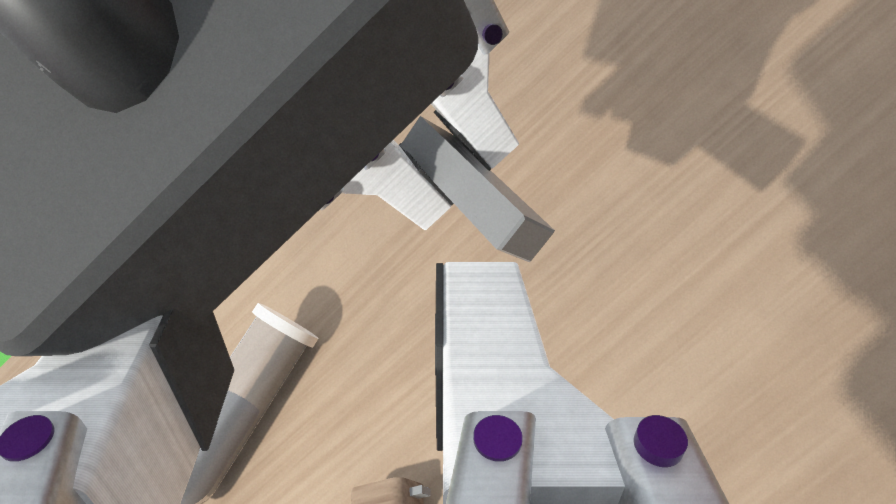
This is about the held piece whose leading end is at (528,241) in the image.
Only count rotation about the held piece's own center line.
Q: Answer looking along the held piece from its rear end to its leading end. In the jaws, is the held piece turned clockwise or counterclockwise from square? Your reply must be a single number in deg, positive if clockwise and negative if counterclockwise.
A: 14

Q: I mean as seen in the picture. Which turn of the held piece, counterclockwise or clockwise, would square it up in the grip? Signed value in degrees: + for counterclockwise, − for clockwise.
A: -14

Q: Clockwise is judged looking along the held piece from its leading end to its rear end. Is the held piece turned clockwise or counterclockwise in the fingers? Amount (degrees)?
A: Counterclockwise, 14°

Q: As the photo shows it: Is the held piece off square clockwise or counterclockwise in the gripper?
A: Counterclockwise
